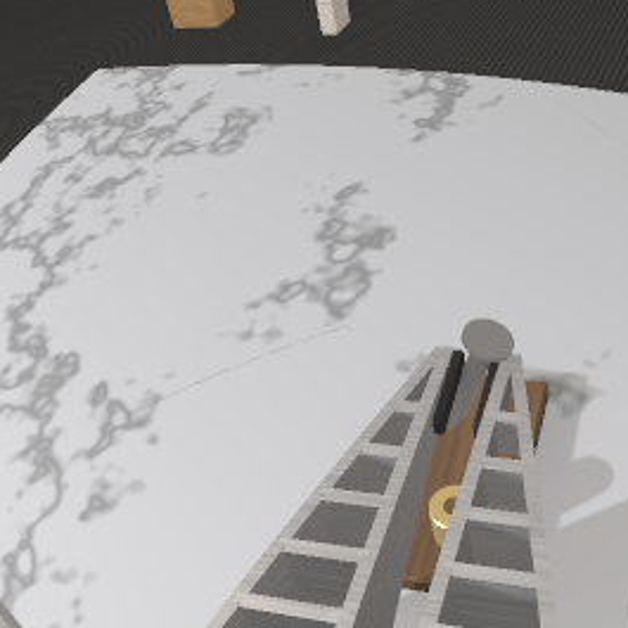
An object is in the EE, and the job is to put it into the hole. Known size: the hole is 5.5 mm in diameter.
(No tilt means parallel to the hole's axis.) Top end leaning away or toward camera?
toward
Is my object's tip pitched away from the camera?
Yes.
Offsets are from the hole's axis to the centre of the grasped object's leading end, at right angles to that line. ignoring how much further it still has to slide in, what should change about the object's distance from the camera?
make it closer
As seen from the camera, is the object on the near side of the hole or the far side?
far
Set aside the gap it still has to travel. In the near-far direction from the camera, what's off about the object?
It's too far from the camera.
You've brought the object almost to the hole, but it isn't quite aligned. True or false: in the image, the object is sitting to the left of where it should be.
False
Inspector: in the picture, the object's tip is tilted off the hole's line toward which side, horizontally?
Left
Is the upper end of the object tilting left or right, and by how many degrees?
Right, 19.6 degrees
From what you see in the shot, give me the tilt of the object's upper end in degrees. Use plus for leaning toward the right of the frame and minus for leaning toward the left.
19.6°
